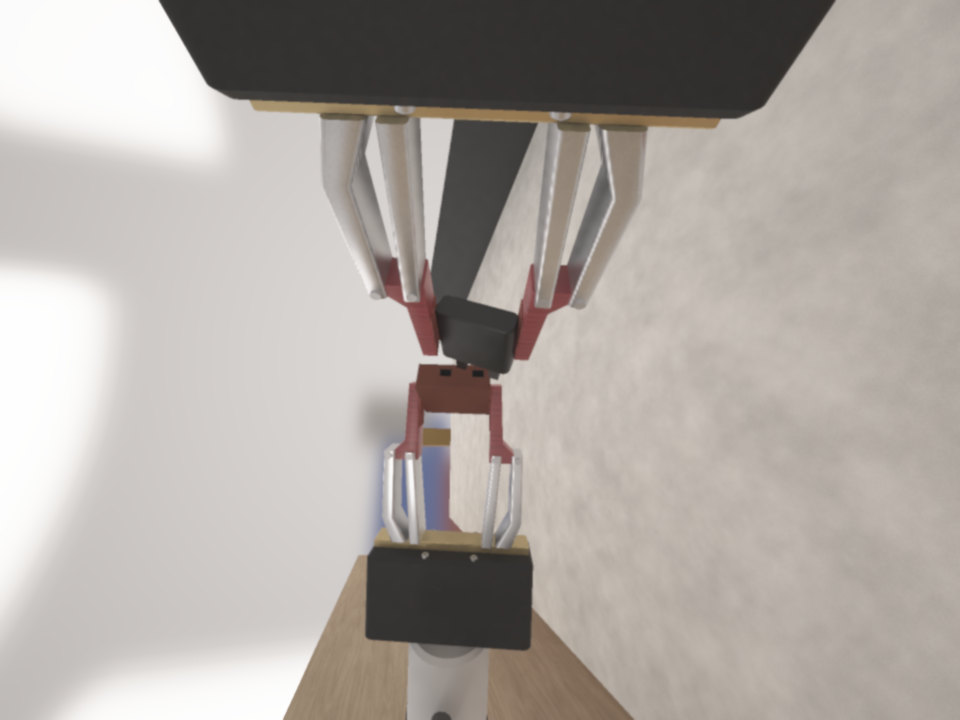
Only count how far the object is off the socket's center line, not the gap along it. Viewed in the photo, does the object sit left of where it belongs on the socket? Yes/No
No
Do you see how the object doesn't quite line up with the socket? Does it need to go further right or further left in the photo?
It needs to go further left.
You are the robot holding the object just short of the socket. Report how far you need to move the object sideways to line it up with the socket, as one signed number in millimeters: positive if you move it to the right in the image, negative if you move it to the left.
-10.8 mm
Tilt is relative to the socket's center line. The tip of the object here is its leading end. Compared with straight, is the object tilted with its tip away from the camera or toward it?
It's tilted with its tip toward the camera.
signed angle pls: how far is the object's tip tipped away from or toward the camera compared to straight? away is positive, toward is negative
-3°
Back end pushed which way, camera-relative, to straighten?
Toward the camera.
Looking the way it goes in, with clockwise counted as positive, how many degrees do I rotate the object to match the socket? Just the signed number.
-18
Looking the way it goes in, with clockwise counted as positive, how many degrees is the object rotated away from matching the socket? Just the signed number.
+18
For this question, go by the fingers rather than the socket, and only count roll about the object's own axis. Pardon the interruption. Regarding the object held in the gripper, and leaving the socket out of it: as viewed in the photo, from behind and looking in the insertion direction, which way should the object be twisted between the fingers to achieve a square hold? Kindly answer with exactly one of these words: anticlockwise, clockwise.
anticlockwise
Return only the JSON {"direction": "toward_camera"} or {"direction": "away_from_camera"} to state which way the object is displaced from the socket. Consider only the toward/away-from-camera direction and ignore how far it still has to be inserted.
{"direction": "toward_camera"}
